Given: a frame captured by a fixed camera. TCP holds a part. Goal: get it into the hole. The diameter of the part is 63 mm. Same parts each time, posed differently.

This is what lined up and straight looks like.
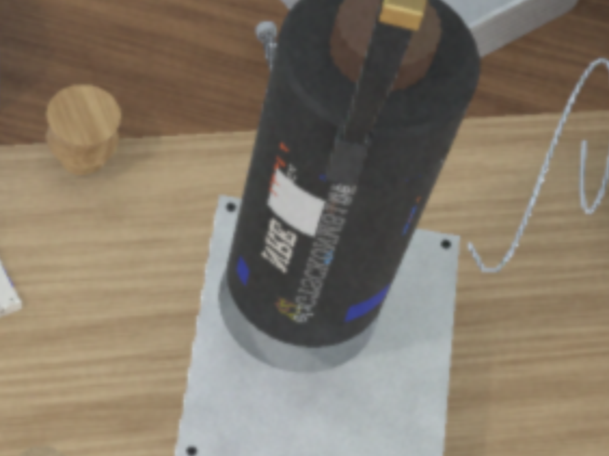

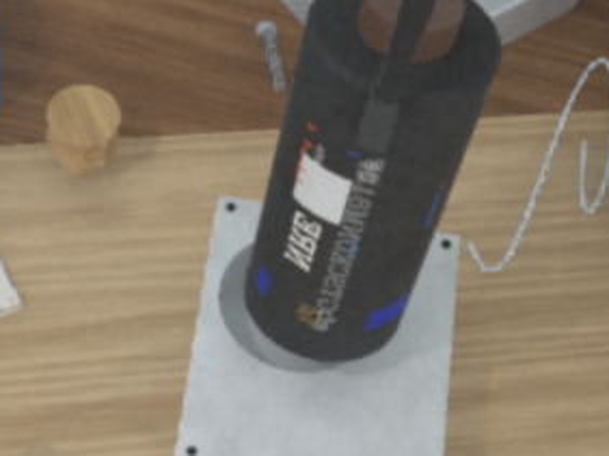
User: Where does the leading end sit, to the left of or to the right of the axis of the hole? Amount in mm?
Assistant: Right, 9 mm

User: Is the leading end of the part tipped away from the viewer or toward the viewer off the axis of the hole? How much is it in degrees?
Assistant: Toward, 9°

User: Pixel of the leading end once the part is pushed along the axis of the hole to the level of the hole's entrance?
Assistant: (317, 314)

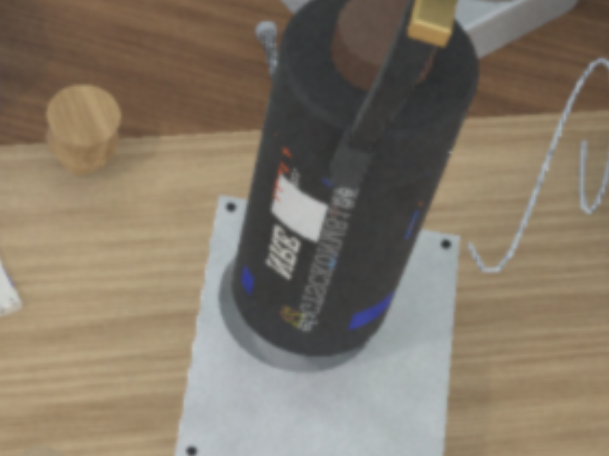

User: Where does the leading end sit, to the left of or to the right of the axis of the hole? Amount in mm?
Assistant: Right, 3 mm

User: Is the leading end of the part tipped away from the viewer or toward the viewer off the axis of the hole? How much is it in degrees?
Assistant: Toward, 2°

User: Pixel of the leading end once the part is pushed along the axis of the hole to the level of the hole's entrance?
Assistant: (305, 303)
